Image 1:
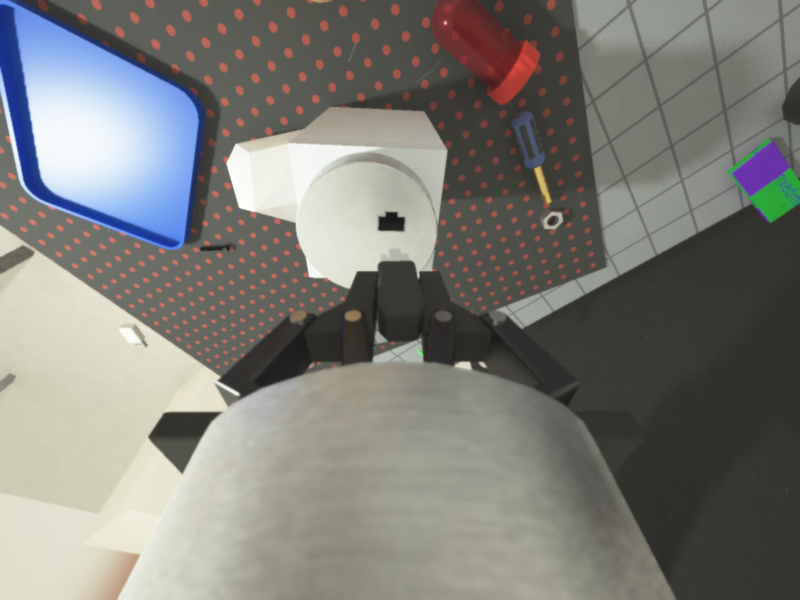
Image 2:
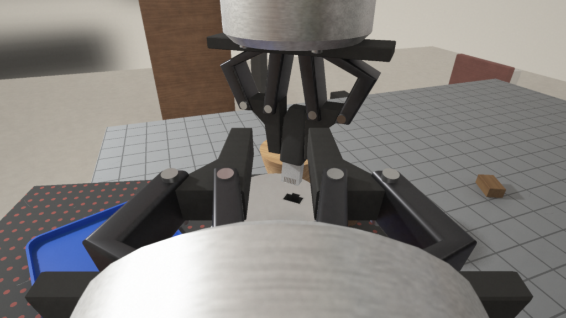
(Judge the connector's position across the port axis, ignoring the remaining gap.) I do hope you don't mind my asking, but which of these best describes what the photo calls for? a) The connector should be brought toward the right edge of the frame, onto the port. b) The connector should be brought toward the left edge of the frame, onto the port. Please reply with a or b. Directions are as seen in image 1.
b
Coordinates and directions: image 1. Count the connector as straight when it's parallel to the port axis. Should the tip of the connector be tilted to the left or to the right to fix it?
The tip should be tilted to the right.
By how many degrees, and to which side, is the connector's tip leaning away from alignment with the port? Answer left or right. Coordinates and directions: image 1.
2.2 degrees, left
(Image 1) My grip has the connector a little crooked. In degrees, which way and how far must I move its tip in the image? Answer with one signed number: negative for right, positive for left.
-2.2°
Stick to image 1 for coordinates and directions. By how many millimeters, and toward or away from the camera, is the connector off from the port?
7.7 mm away from the camera.
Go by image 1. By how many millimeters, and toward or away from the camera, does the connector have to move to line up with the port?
7.7 mm toward the camera.
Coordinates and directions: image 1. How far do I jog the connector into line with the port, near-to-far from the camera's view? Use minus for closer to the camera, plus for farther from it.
-7.7 mm
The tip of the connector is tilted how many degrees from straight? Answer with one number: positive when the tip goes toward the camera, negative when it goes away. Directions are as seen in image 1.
-6.8°
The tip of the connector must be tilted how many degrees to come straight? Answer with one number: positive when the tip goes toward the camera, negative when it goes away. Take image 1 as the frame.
+6.8°
